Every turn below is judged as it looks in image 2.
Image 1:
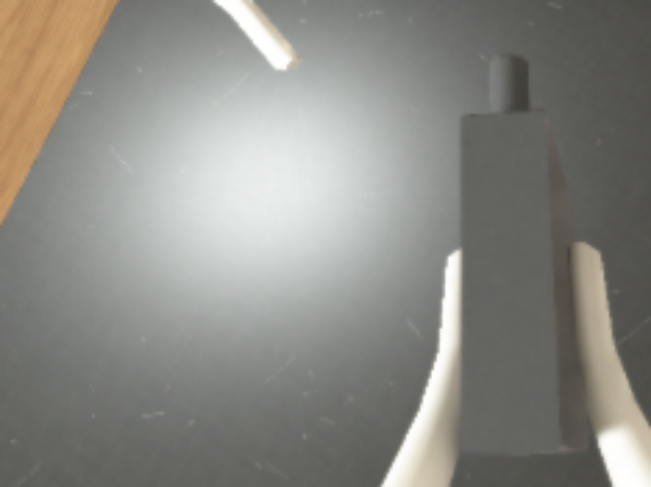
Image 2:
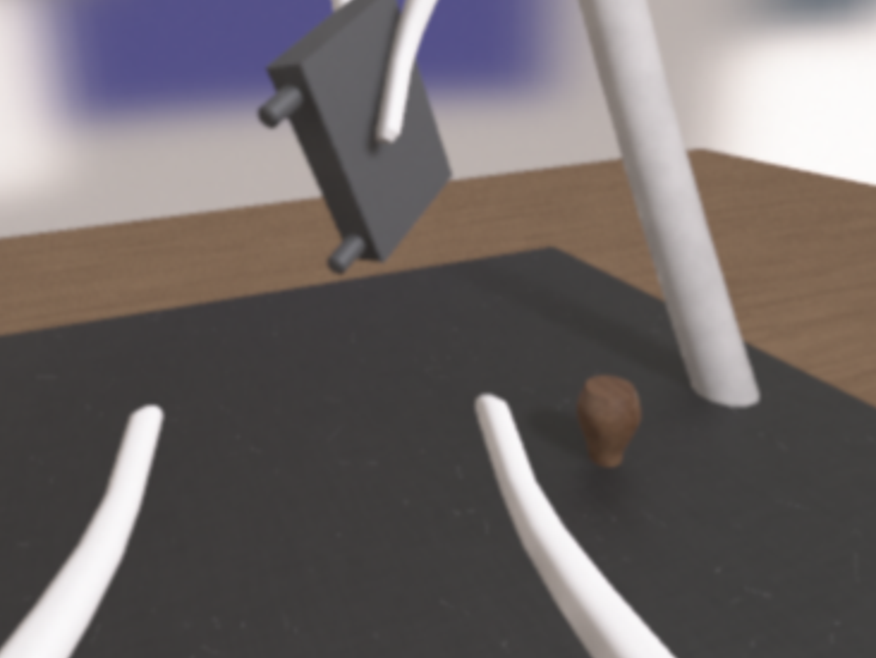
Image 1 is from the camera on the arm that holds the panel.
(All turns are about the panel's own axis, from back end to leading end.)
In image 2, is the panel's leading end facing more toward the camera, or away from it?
Toward

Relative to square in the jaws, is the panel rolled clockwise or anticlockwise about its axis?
Clockwise

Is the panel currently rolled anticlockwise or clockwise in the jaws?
Clockwise
